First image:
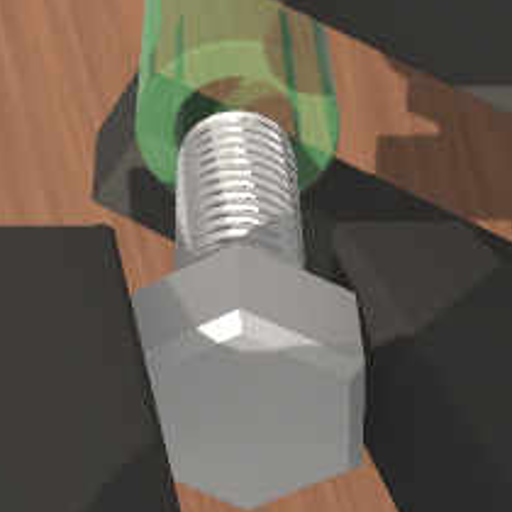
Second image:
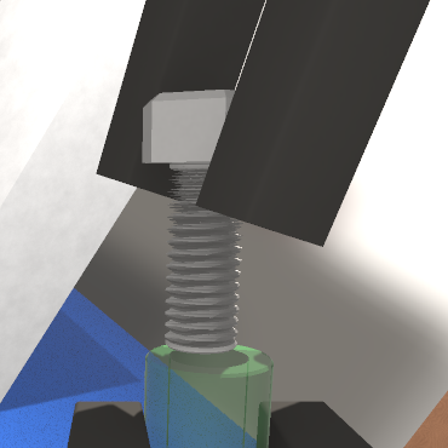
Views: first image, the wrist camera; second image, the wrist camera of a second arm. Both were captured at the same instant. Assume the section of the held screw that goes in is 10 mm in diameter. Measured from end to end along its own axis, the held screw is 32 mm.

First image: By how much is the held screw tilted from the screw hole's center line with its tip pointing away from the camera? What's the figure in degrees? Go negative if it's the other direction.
0

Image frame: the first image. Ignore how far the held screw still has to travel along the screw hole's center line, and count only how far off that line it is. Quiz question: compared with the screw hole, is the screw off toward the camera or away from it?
Away from it

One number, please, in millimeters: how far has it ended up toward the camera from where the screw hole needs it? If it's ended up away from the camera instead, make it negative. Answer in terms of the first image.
-1 mm

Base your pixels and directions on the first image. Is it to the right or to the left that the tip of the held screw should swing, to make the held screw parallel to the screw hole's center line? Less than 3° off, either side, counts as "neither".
neither

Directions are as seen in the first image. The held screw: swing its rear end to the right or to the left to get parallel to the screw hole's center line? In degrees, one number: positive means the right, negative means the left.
0

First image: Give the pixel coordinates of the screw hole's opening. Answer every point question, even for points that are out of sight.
[236, 131]

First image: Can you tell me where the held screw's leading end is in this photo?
[236, 156]

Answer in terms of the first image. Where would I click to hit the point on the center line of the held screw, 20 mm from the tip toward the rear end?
[240, 307]

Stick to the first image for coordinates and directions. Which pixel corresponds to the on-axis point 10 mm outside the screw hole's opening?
[239, 198]

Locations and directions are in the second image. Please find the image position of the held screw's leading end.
[200, 345]

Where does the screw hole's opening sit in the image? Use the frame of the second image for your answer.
[208, 356]

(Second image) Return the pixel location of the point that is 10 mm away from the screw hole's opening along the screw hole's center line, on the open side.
[211, 284]

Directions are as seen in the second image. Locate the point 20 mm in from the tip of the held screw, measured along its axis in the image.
[205, 195]

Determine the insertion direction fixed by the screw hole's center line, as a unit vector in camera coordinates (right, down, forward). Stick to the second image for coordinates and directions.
[0.00, 0.97, 0.24]

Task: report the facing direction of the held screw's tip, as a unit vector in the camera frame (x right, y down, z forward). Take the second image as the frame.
[0.00, 0.97, 0.23]

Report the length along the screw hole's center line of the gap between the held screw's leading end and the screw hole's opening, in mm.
2

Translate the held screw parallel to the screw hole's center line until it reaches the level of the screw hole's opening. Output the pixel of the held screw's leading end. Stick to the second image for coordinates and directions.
[199, 357]

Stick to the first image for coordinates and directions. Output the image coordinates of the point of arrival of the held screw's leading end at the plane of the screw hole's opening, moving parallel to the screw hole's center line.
[235, 145]
